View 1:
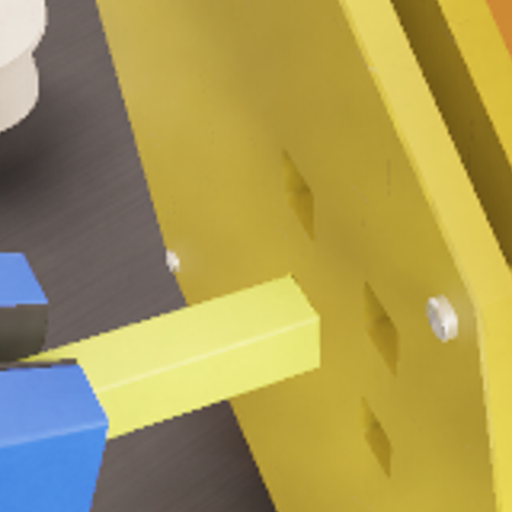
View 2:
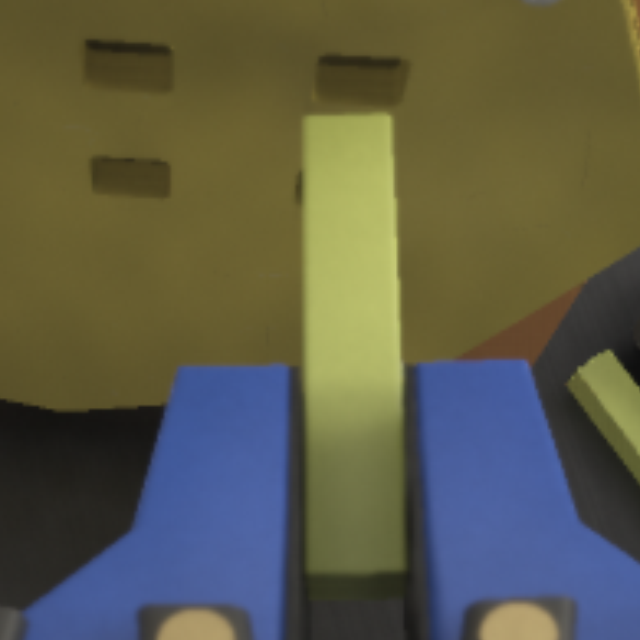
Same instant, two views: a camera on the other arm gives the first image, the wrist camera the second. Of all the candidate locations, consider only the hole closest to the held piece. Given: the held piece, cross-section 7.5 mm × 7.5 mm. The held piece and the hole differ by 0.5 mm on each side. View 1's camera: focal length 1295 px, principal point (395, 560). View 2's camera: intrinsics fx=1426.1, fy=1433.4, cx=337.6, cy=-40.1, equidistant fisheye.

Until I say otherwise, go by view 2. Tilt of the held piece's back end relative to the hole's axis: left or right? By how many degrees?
1° right

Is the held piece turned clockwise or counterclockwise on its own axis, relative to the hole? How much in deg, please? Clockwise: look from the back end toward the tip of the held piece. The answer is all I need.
7° counterclockwise

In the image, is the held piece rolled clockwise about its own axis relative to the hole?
no

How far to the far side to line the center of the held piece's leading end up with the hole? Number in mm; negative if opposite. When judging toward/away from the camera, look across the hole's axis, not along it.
4.1

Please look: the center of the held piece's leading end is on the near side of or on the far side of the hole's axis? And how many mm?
4.1 mm to the near side

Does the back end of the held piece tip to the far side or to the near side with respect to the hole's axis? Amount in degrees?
4° to the near side
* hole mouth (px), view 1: (380, 329)
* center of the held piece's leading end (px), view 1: (305, 321)
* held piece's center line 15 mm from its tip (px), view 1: (175, 363)
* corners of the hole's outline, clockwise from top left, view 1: (364, 276), (399, 333), (396, 380), (362, 325)
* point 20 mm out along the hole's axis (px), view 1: (214, 392)
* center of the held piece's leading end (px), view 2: (347, 137)
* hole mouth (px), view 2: (360, 81)
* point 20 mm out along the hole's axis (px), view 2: (362, 279)
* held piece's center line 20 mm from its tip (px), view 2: (351, 346)
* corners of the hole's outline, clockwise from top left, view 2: (319, 53), (413, 59), (399, 107), (310, 102)
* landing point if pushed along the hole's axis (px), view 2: (347, 57)
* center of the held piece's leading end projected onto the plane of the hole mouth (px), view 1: (374, 295)

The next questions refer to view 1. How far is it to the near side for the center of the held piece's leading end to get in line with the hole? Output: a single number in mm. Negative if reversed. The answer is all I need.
-2.3

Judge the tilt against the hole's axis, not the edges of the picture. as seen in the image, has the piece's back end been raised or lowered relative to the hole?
it's been raised.

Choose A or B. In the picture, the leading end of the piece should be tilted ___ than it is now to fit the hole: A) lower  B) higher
B
